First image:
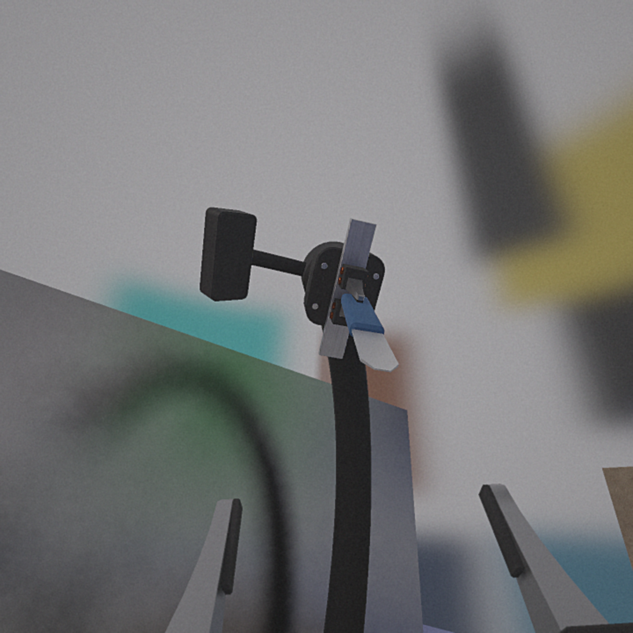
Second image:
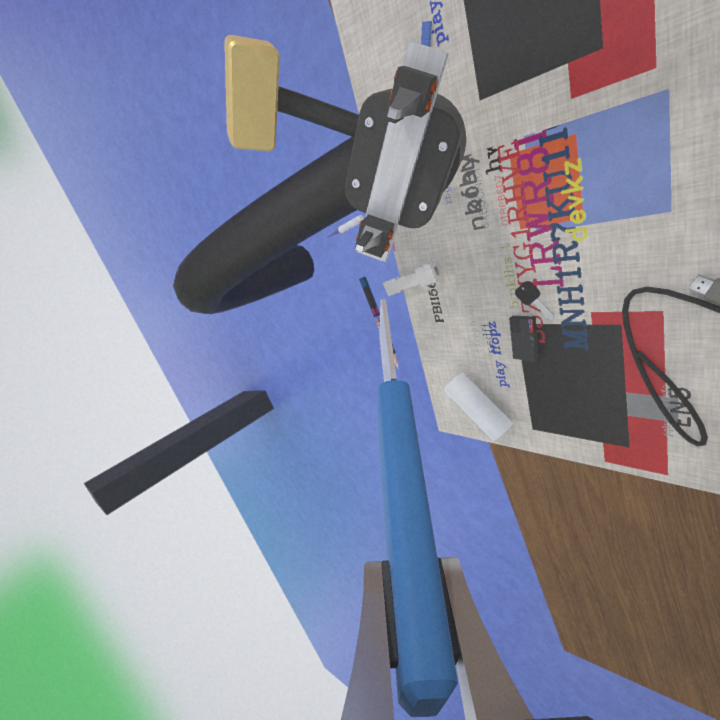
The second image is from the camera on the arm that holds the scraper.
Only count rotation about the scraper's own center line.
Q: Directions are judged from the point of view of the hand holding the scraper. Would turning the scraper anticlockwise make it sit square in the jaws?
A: yes
